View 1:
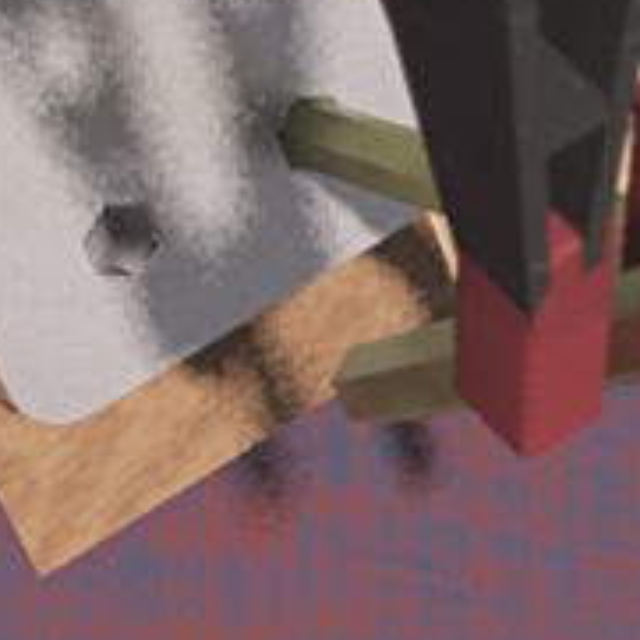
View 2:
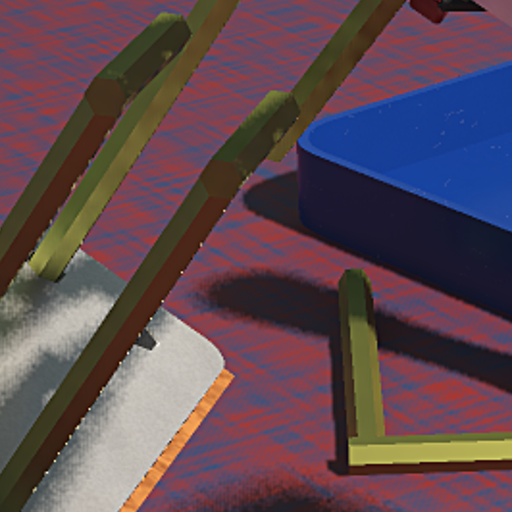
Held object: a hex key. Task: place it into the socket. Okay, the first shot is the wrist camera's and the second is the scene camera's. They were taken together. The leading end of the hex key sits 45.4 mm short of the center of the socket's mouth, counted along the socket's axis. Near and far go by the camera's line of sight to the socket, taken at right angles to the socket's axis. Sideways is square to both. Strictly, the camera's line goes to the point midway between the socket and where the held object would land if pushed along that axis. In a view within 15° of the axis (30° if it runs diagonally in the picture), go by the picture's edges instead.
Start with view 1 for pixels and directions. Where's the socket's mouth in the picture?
[124, 243]
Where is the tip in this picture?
[370, 384]
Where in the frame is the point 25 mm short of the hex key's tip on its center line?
[466, 364]
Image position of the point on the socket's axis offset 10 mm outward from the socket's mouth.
[169, 263]
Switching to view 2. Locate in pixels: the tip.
[269, 147]
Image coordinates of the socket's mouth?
[140, 335]
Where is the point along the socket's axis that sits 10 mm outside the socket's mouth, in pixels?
[167, 296]
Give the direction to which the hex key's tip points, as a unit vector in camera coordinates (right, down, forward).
[-0.43, 0.49, 0.76]
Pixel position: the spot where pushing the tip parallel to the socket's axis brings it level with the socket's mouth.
[146, 328]
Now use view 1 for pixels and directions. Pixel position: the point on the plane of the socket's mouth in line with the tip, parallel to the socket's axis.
[138, 273]
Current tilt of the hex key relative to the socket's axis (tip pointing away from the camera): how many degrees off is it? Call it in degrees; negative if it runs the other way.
19
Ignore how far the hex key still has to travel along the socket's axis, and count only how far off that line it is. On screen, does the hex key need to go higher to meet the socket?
Yes
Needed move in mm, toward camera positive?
2.6 mm
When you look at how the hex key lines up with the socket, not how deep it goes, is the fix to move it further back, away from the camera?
No
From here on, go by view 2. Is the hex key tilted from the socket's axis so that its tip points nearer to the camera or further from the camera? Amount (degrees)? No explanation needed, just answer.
Further, 21°
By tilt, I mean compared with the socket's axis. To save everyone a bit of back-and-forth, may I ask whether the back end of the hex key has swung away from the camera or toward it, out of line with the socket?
Toward
